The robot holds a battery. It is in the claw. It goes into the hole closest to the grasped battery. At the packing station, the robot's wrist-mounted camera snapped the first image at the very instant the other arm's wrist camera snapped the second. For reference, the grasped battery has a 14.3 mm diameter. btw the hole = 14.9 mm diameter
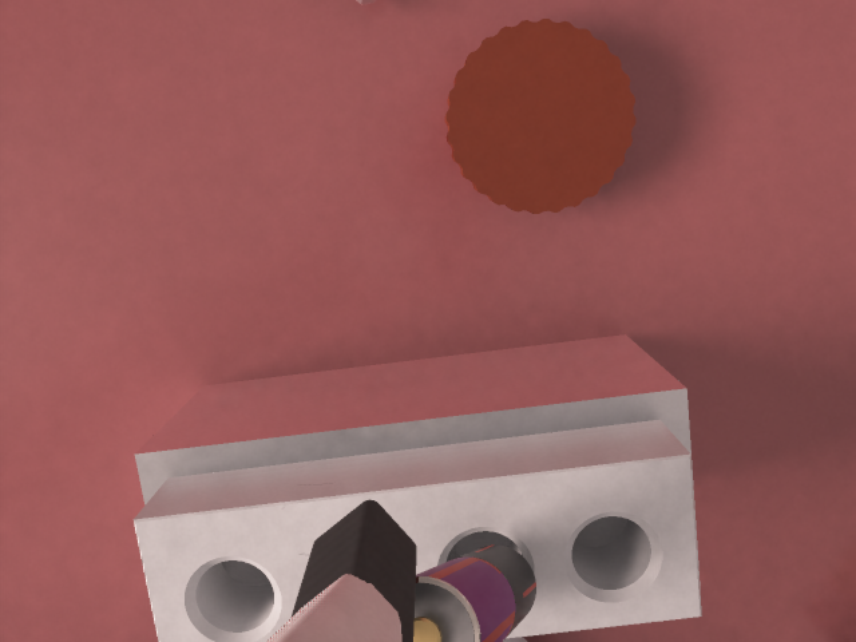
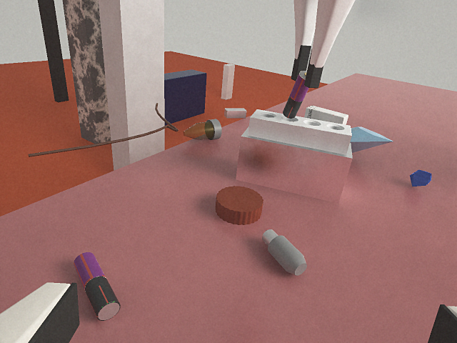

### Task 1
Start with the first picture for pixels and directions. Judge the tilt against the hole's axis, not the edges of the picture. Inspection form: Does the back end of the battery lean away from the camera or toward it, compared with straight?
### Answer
The back end leans 23.5° toward the camera.

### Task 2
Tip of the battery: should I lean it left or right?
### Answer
Left.

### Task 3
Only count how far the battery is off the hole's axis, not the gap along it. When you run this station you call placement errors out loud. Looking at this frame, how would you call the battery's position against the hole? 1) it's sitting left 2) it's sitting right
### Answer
2

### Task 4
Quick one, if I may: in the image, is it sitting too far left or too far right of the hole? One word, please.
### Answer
right

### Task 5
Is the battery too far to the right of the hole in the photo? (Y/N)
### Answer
Y
